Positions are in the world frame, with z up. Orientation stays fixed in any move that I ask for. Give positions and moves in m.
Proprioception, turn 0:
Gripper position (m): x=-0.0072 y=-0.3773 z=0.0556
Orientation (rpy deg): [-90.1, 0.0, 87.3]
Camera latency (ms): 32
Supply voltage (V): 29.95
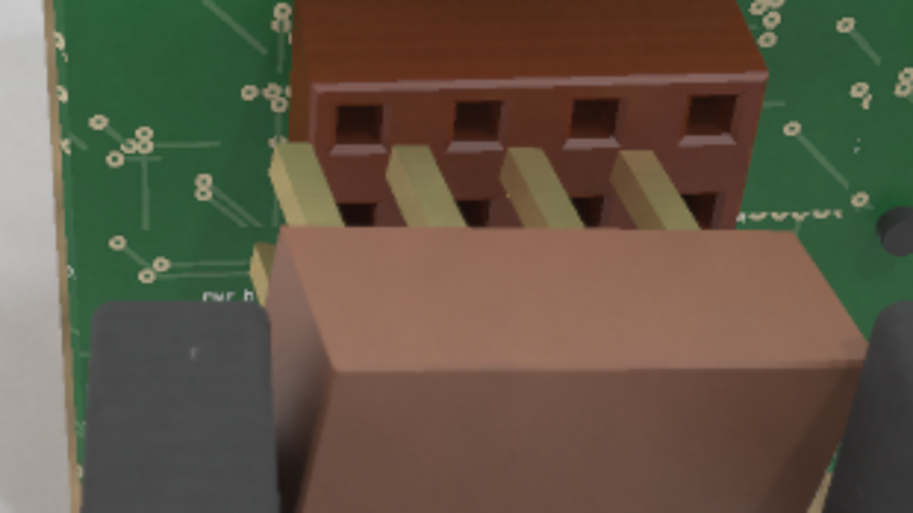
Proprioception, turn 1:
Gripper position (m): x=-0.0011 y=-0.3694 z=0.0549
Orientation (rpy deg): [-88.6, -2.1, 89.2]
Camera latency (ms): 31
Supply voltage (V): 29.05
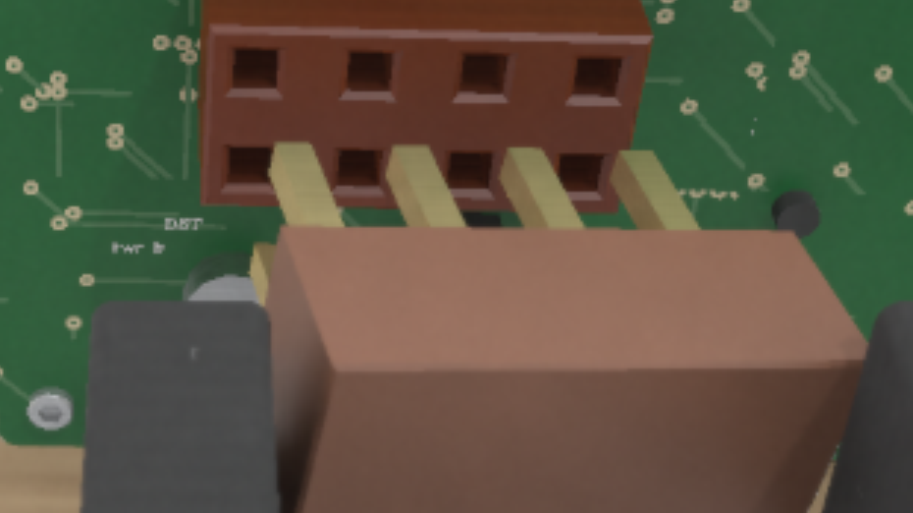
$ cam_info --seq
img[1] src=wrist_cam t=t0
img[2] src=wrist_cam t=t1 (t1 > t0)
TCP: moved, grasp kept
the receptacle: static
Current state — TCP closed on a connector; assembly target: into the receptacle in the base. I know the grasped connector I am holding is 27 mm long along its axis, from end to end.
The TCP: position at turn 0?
x=-0.0072 y=-0.3773 z=0.0556

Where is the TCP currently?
x=-0.0011 y=-0.3694 z=0.0549

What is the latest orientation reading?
[-88.6, -2.1, 89.2]
